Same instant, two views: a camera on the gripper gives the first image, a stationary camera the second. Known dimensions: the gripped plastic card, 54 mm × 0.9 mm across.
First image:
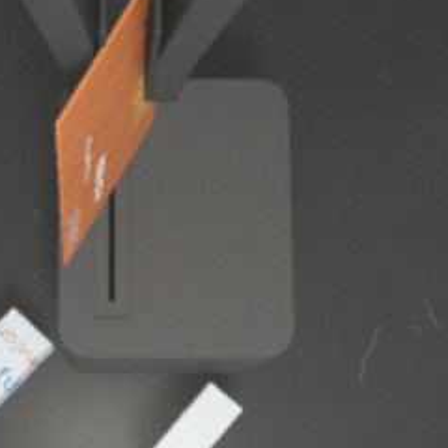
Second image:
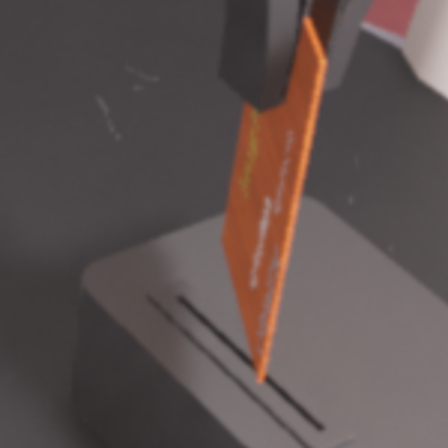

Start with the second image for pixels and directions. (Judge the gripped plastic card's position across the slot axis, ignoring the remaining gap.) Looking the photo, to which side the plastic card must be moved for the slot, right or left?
Right

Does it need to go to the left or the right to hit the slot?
right

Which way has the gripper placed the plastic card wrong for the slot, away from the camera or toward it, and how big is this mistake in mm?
Away from the camera, 1.7 mm.

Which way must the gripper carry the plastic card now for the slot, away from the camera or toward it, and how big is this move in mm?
Toward the camera, 1.7 mm.

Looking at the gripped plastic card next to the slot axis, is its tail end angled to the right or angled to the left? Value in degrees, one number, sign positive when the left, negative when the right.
0

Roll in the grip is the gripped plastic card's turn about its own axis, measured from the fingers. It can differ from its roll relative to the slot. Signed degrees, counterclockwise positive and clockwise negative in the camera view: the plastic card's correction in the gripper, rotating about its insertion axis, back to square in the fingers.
30°

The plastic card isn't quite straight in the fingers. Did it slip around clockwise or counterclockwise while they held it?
It slipped around clockwise, 30 degrees.

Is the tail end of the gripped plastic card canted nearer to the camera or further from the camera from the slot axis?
Further

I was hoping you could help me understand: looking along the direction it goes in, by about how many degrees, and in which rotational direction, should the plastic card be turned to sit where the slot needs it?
30° counterclockwise

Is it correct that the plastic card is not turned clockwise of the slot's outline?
No

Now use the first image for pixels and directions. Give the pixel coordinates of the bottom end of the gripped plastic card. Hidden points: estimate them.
[108, 192]

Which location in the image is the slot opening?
[111, 220]

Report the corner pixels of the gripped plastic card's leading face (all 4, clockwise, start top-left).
[147, 125], [149, 127], [68, 261], [66, 260]

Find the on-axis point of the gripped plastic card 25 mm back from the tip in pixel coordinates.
[112, 156]

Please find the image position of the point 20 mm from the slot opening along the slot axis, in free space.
[113, 197]

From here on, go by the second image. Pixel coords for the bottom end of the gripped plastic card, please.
[240, 308]

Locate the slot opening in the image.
[247, 360]

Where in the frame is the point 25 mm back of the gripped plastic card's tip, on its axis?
[256, 224]

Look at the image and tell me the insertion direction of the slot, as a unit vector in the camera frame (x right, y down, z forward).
[-0.05, 0.84, 0.54]

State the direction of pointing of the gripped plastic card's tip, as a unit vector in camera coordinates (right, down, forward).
[-0.06, 0.85, 0.52]

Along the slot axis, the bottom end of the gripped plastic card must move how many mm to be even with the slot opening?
14.1 mm

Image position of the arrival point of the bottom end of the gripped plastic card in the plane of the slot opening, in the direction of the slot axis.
[232, 352]

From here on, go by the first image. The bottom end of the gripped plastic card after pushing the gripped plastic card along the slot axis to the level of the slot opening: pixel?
[107, 209]

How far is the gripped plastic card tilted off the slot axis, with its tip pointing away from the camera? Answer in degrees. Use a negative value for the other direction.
-1
